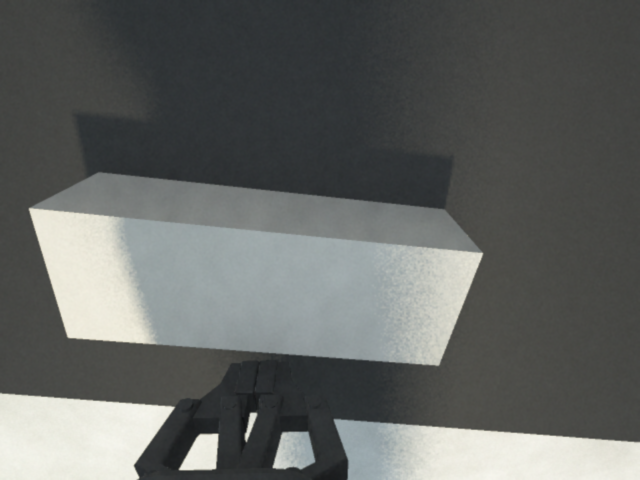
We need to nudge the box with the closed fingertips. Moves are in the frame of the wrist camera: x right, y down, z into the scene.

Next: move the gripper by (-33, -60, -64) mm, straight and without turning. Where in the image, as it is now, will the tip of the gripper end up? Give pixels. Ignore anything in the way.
(56, 210)

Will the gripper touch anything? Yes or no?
Yes
